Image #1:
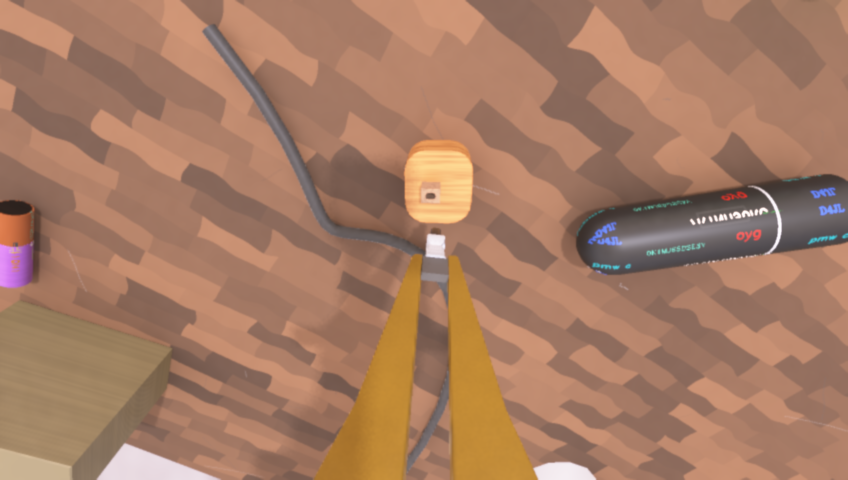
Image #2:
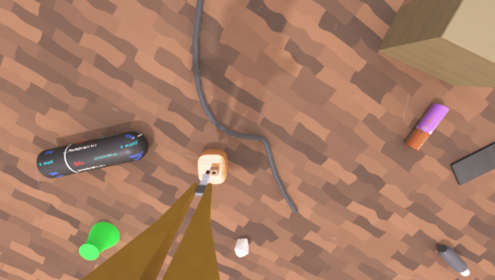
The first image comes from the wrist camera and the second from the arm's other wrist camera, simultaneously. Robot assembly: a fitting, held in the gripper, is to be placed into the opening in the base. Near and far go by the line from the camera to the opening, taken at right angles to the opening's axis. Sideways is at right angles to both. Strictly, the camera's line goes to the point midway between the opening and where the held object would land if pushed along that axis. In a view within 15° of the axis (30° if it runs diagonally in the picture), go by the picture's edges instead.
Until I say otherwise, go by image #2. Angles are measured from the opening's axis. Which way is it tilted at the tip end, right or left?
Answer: left
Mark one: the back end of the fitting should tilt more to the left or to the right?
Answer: left
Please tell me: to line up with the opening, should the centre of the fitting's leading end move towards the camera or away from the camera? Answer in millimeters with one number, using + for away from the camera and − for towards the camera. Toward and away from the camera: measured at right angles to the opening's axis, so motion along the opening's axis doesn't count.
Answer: 7
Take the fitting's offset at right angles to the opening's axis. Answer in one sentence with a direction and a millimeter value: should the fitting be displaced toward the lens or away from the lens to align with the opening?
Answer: It should be displaced 7 mm away from the lens.
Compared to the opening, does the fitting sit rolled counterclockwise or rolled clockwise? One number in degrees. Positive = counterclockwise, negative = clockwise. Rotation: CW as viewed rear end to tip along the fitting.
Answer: -5
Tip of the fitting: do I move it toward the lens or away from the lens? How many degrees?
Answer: Away from the lens, 5°
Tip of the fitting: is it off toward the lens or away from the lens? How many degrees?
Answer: Toward the lens, 5°
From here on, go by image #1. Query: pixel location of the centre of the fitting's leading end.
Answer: (435, 230)
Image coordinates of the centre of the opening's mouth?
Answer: (430, 196)
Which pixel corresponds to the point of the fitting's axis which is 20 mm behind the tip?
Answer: (435, 251)
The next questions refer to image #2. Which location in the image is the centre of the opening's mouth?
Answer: (213, 173)
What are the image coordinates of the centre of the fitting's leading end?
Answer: (208, 171)
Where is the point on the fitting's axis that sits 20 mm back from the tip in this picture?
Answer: (204, 182)
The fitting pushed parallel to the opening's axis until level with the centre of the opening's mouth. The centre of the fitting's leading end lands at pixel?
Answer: (210, 165)
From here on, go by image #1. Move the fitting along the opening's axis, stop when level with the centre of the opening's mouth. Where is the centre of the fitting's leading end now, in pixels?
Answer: (436, 214)
